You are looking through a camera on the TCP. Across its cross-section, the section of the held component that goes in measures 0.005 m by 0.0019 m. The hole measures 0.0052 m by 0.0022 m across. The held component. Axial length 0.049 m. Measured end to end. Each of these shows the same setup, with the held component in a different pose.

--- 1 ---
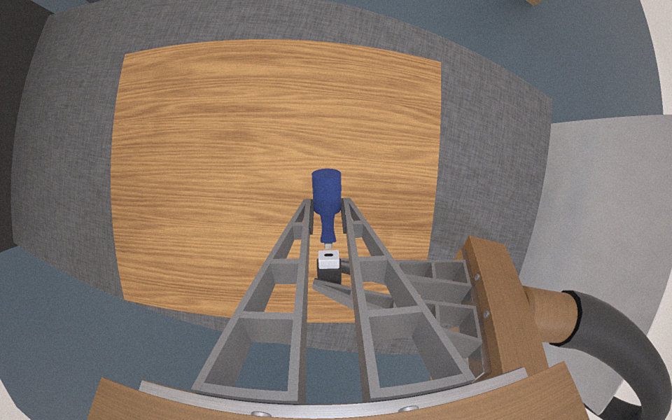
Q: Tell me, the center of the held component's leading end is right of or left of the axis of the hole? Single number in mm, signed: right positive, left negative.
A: 0.0
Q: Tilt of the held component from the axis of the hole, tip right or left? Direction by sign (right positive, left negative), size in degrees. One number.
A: 0
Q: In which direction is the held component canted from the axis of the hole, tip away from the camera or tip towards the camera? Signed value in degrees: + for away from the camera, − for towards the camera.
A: 0
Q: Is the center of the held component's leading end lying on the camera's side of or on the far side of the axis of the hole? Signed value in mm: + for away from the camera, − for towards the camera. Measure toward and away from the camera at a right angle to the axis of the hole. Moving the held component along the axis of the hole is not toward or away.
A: 0.0
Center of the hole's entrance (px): x=328, y=254
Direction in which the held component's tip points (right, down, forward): [0.01, 0.83, 0.55]
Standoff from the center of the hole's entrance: 5.8 mm

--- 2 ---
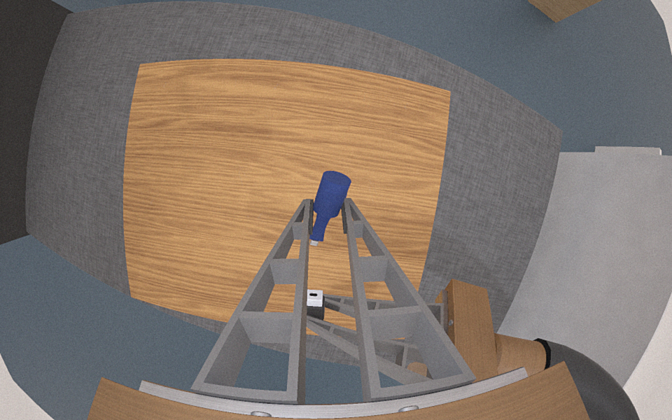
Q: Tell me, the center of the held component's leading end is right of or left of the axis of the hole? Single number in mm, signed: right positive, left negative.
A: +1.2
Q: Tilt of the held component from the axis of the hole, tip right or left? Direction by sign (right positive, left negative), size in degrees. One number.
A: -14
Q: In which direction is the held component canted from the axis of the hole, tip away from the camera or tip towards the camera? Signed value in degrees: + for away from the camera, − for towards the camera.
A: +6
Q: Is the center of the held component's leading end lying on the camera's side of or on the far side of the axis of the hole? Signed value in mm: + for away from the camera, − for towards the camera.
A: +6.2
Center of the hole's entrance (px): x=313, y=294
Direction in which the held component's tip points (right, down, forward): [-0.29, 0.75, 0.59]
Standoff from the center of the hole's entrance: 41.0 mm

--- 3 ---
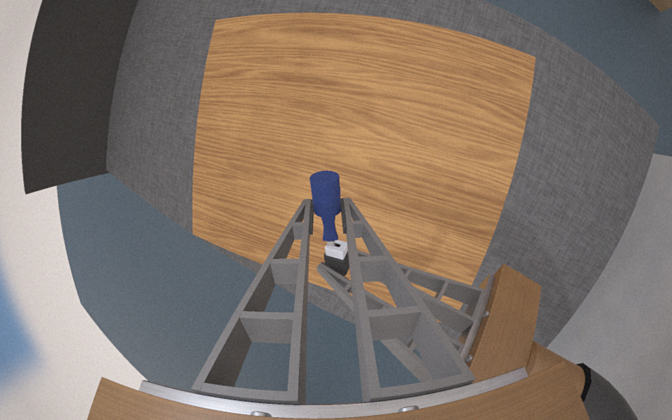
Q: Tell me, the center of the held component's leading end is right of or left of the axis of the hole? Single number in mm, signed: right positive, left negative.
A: -3.2
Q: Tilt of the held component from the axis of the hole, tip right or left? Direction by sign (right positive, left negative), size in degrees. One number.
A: 0
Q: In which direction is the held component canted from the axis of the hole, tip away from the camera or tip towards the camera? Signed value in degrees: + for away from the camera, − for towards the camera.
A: 0
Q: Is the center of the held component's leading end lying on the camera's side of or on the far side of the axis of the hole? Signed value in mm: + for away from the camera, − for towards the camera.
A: -5.0
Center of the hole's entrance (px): x=336, y=244
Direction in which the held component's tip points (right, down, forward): [0.06, 0.76, 0.64]
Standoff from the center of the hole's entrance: 5.8 mm

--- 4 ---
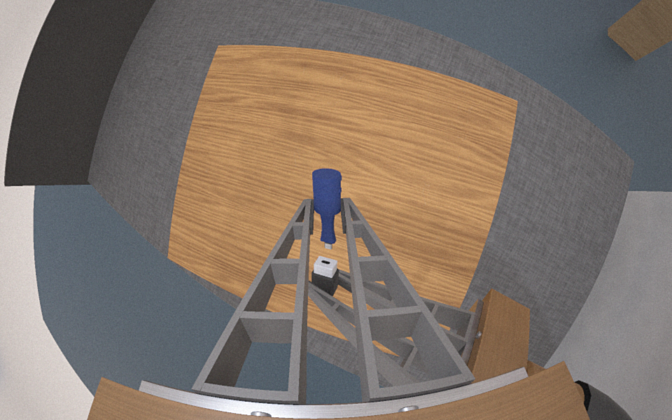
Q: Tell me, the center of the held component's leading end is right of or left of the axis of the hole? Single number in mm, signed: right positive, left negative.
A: +1.4
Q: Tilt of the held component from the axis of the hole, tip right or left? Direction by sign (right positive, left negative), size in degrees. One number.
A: +3
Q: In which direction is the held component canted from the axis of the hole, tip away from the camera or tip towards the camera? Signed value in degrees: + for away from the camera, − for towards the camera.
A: +4
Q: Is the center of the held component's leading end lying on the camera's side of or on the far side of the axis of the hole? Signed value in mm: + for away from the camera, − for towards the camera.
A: +0.9
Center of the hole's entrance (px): x=325, y=262
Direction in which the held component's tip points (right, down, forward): [0.01, 0.83, 0.55]
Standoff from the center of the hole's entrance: 10.6 mm

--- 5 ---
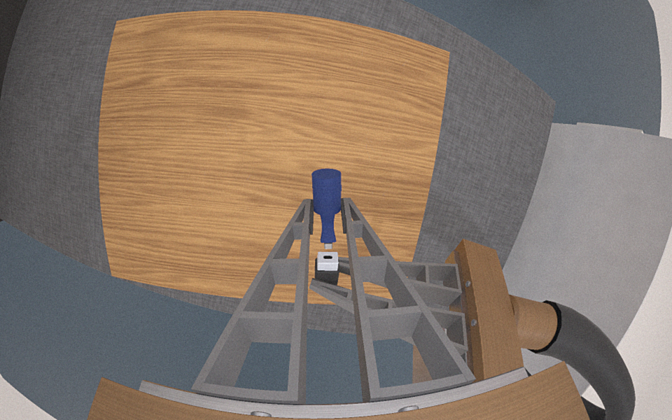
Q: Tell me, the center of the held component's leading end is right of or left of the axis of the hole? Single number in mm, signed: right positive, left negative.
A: -0.2
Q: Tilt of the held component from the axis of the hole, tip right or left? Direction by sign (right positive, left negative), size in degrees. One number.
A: +5
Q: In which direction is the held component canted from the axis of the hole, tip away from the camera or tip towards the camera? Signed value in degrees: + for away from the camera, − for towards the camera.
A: -7
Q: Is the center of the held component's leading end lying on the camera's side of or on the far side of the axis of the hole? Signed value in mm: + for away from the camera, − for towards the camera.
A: +1.8
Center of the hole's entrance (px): x=327, y=257
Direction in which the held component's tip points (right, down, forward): [0.01, 0.83, 0.55]
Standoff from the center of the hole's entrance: 6.8 mm

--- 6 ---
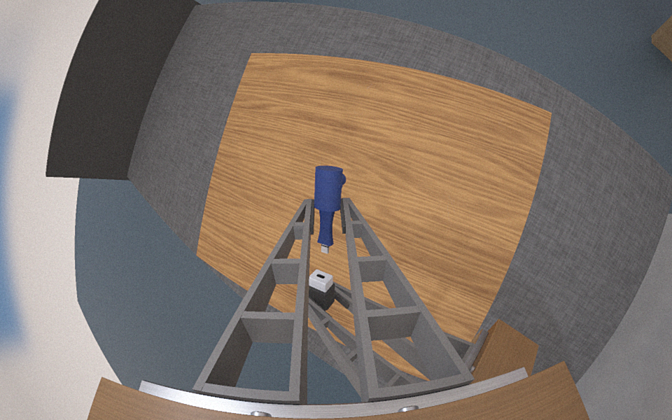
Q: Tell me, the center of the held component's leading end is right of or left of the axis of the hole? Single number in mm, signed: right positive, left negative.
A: +2.7
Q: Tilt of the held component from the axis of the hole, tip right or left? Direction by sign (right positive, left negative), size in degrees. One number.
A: -2
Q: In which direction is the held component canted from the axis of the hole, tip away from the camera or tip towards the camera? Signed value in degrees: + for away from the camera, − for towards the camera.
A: -7
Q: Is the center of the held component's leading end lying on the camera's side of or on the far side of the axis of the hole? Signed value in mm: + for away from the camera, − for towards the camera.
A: -0.2
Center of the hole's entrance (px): x=320, y=276
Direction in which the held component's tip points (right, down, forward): [-0.06, 0.93, 0.36]
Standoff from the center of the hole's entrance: 19.1 mm

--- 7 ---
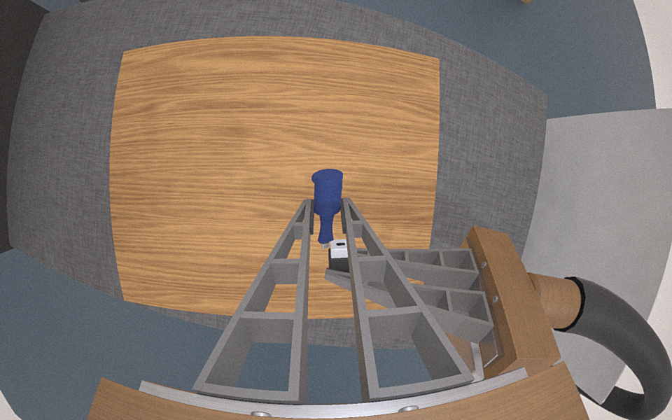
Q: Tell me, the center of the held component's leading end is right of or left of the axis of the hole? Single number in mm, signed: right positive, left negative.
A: -9.3
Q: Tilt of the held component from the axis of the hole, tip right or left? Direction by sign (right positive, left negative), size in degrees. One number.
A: -4
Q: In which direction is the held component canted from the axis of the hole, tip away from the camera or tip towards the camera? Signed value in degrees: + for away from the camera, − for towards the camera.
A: +1
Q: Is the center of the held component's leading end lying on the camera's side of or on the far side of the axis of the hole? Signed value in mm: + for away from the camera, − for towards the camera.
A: -4.1
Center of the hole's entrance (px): x=340, y=244
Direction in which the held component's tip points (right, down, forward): [-0.06, 0.82, 0.57]
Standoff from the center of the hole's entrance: 1.1 mm

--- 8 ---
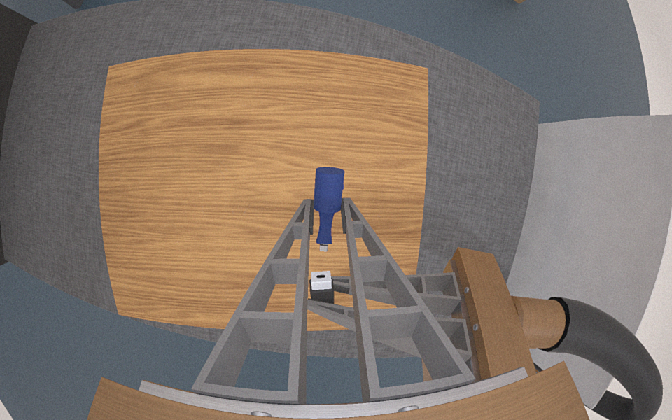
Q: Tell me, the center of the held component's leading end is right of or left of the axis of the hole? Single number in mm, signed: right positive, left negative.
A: +2.4
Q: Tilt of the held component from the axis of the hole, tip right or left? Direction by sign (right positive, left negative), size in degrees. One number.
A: -6
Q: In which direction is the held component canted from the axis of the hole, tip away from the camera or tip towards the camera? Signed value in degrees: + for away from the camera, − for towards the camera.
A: -7
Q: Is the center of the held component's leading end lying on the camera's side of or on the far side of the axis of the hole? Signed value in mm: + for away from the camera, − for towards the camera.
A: +2.8
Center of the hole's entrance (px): x=321, y=276
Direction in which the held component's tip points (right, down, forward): [-0.09, 0.90, 0.44]
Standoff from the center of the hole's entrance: 19.4 mm
